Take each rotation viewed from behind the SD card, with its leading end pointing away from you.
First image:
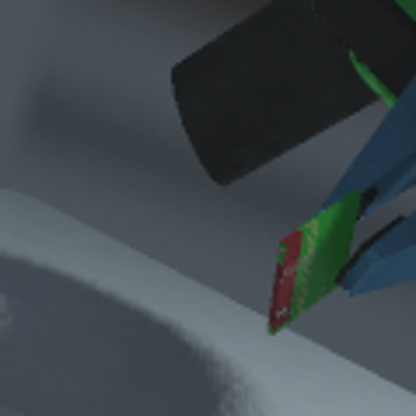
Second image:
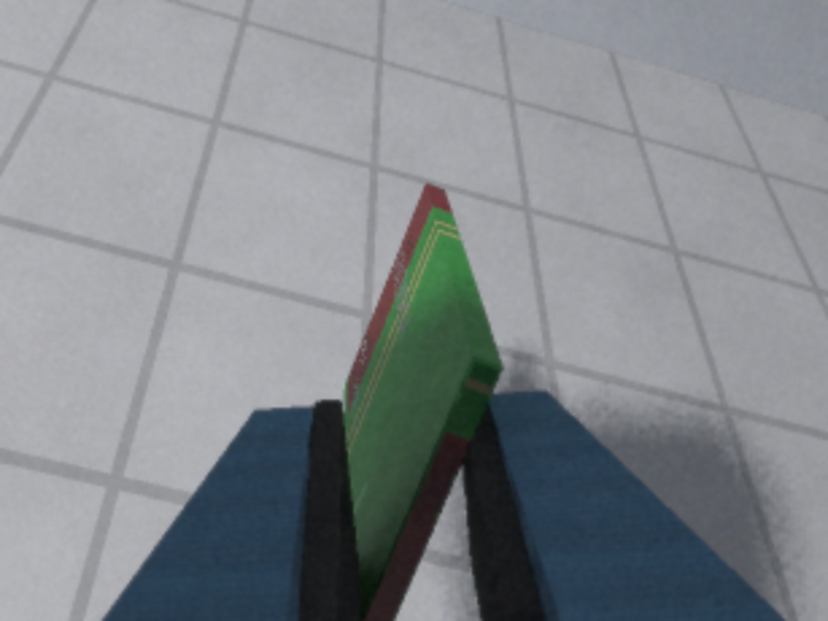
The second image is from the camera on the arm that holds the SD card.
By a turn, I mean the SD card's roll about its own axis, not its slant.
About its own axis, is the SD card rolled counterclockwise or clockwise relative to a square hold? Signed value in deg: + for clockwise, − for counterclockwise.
26.0

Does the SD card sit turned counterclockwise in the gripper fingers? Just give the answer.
no
